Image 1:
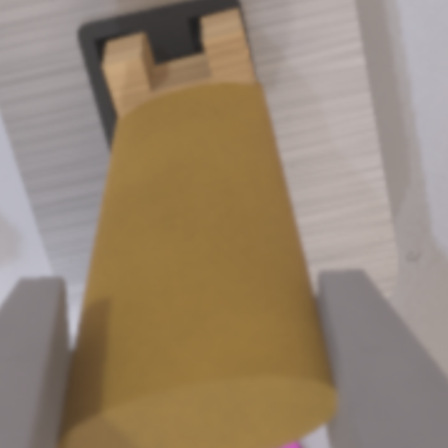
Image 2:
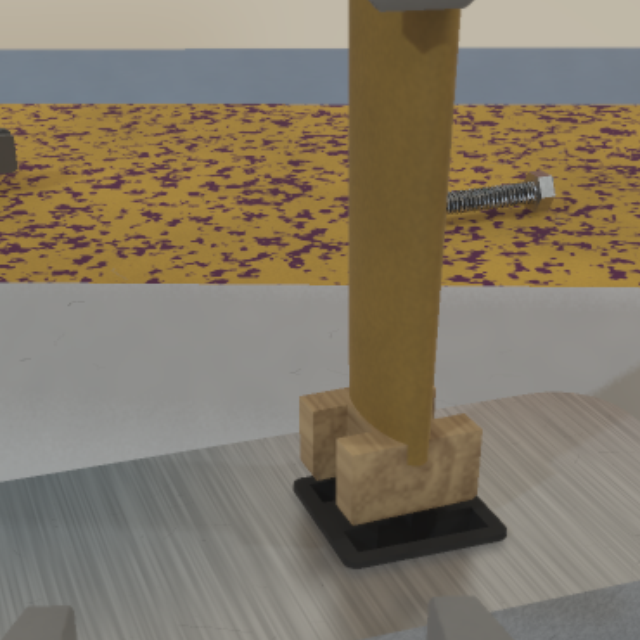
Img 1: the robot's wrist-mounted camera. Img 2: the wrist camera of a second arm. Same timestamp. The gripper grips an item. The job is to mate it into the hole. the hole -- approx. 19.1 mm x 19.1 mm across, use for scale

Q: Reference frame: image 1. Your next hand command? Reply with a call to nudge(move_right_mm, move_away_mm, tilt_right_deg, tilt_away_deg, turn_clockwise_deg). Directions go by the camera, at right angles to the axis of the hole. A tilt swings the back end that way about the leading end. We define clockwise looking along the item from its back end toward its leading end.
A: nudge(-2.2, 1.2, 0, 1, 2)
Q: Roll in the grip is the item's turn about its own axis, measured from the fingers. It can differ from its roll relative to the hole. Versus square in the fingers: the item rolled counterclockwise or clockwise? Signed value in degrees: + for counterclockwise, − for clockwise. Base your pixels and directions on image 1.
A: 14
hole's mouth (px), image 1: x=174, y=86
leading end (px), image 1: x=189, y=84
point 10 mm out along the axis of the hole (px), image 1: x=174, y=113
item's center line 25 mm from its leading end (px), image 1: x=190, y=156
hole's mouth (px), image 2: x=396, y=504
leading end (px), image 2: x=385, y=481
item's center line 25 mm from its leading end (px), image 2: x=391, y=315
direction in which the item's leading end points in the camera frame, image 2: [0.03, 0.84, 0.54]
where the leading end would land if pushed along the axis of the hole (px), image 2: x=385, y=497
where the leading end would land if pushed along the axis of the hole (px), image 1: x=189, y=78
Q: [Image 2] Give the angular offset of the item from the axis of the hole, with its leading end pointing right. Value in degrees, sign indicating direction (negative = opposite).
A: 0
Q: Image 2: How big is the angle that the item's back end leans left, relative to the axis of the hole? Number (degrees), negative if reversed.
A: 0
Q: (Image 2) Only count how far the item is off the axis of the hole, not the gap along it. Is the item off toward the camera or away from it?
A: away
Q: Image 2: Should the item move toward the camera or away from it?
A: toward
